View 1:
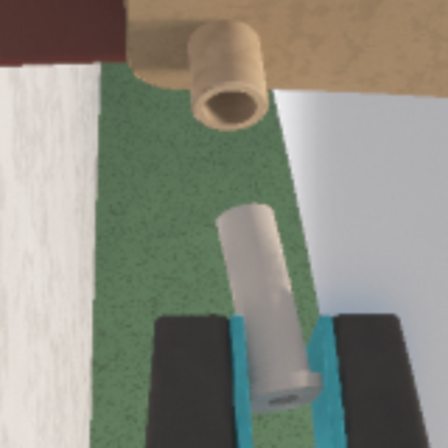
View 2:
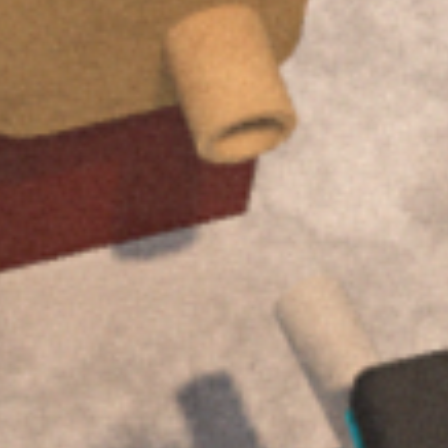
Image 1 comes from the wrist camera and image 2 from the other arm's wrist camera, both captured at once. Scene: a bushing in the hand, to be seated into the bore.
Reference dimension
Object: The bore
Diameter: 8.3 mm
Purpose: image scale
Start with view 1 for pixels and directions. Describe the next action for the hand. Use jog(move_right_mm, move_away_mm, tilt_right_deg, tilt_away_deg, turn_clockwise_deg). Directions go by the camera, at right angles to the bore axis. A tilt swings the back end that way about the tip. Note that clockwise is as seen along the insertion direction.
jog(-0.6, 0.0, -7, -6, 0)
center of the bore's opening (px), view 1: (230, 108)
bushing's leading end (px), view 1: (244, 217)
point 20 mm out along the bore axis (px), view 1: (240, 216)
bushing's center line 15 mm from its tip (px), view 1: (266, 315)
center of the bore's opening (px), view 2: (248, 137)
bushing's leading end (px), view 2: (307, 297)
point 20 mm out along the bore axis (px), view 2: (306, 297)
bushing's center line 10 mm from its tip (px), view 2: (346, 374)
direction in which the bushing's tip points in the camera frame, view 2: [-0.34, -0.71, 0.62]
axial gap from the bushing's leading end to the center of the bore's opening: 20.3 mm
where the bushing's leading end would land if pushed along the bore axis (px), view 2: (248, 135)
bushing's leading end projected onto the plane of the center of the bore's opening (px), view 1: (234, 108)
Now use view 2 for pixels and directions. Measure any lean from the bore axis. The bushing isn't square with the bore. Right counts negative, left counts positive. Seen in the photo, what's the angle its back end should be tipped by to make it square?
6°
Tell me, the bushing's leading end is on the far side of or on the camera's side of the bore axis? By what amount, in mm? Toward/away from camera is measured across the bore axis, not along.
0.6 mm to the camera's side
